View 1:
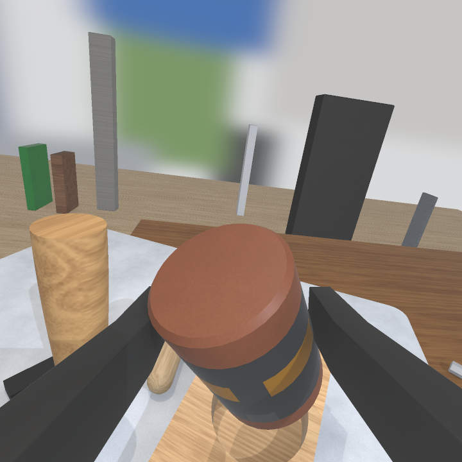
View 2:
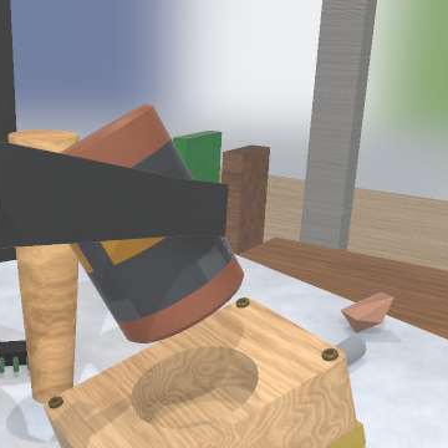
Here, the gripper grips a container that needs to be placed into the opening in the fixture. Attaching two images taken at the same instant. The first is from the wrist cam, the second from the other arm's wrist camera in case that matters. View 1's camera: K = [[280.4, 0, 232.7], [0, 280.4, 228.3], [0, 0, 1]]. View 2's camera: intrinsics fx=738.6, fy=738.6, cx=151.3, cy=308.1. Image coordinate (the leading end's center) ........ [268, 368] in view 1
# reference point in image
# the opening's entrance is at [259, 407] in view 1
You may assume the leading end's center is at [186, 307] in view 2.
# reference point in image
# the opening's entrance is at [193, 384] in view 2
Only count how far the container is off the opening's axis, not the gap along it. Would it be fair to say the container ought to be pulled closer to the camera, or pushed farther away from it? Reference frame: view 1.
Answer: pulled
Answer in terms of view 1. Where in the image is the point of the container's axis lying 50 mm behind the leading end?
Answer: [237, 311]
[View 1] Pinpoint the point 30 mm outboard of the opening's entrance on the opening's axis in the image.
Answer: [263, 383]
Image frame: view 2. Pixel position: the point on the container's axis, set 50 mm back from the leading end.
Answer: [121, 196]
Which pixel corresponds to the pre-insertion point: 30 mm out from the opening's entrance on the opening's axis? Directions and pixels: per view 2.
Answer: [175, 324]
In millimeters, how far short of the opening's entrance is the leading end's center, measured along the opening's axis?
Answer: 34.6 mm
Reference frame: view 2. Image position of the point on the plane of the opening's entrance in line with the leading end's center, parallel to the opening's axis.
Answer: [206, 378]
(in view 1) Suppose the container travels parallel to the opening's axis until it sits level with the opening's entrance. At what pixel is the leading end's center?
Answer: [263, 396]
